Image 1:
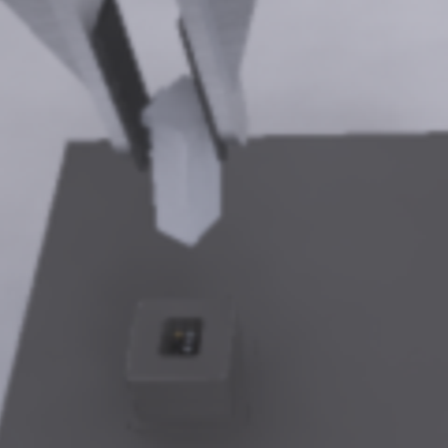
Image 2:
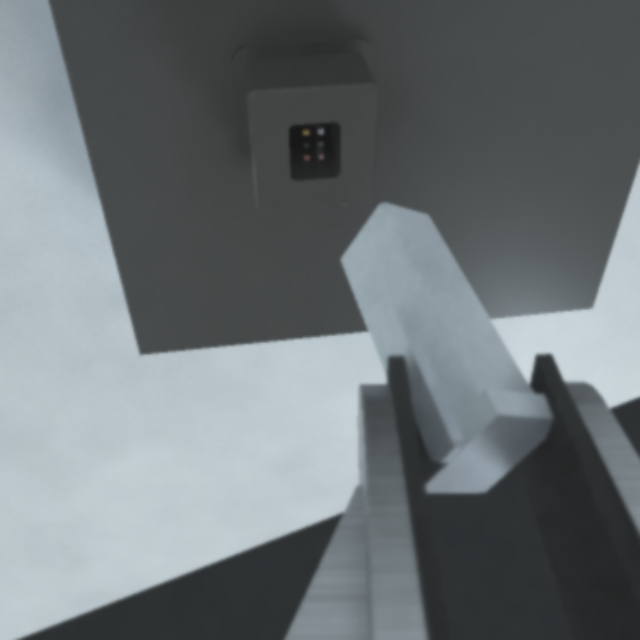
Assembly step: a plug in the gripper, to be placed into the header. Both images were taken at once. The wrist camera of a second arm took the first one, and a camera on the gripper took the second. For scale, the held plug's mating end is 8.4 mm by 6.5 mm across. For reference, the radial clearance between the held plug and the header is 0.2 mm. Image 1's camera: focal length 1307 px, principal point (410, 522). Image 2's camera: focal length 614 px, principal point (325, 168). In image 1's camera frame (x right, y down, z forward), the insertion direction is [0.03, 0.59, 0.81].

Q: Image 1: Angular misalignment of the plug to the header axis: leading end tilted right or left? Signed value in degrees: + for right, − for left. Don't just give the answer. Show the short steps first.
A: Leading end at (189, 221)
20 mm back along its center line: (184, 122)
If it were straight, that would be at (166, 114)
The difference has a component of 15.6 px right
At about 7.03 px/mm, that's 15.6 / 7.03 = 2.2 mm
Its back end leans asin(2.2 / 20) = 6° that way, so its leading end points left
Answer: -6
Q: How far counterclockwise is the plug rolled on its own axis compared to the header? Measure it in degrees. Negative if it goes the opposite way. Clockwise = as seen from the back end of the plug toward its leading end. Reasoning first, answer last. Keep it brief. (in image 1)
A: Across its leading end, its midline runs from (171, 212) to (206, 230)
Matched to the header, that would run from (168, 220) to (210, 223)
So it's rolled about 29° clockwise
Answer: -29
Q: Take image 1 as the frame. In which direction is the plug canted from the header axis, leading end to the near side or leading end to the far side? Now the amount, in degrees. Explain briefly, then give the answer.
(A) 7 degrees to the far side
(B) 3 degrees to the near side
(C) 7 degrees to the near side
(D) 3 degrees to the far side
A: If it were straight, the plug would be seen about 50° from end-on
It's seen about 43° from end-on
Its back end leans 50 - 43 = 7° to the near side, so its leading end points to the far side
Answer: A
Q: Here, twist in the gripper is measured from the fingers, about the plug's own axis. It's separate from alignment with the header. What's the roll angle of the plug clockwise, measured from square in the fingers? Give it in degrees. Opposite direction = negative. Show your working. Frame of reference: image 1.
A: Across its leading end, its midline runs from (171, 212) to (206, 230)
Square in the fingers, that would run from (168, 220) to (210, 223)
So it's rolled about 31° clockwise
Answer: 31
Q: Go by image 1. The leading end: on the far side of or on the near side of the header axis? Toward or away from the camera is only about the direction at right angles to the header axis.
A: Far side
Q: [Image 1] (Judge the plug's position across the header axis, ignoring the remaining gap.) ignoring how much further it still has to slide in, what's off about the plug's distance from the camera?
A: it's too far
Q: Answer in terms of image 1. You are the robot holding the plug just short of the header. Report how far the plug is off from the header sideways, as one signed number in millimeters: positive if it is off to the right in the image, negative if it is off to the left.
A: +5.3 mm
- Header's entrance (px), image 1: (181, 336)
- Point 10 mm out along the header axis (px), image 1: (170, 293)
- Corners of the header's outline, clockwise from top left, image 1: (163, 318), (204, 317), (199, 355), (157, 356)
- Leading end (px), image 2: (384, 236)
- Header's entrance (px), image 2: (315, 152)
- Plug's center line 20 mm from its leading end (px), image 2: (469, 411)
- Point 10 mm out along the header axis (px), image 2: (324, 195)
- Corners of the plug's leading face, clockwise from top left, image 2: (380, 199), (430, 213), (387, 270), (337, 259)
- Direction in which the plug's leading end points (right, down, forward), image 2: [-0.26, -0.60, 0.76]
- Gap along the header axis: 22.3 mm
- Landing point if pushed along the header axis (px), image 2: (349, 130)
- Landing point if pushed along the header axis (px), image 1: (210, 323)
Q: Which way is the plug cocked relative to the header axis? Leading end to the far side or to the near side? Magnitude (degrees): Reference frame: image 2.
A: Near side, 7 degrees
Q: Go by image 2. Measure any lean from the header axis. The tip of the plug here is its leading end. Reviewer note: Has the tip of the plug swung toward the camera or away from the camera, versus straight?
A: The tip has swung 7° toward the camera.
